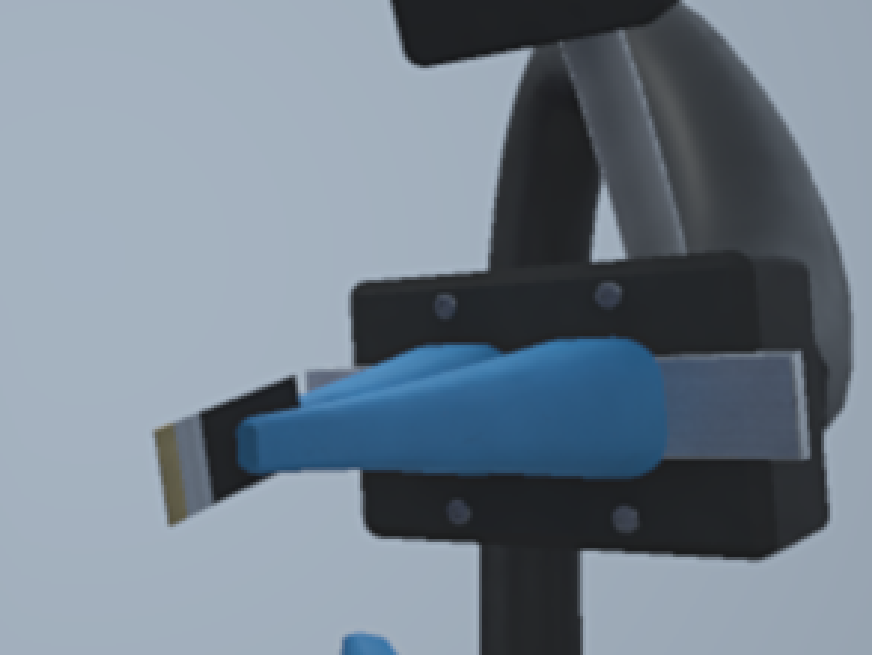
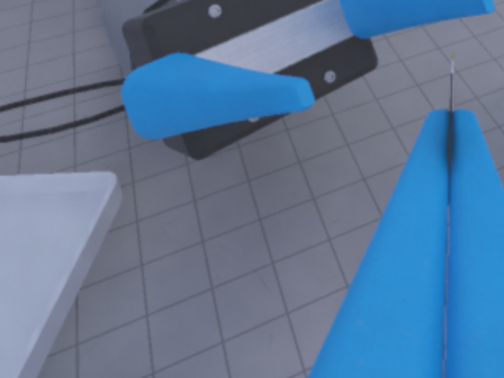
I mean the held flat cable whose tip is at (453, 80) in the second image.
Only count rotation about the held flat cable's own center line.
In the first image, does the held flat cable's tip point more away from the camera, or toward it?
toward
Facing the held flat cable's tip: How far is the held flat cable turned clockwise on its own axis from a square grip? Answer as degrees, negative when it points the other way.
0
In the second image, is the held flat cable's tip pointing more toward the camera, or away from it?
away
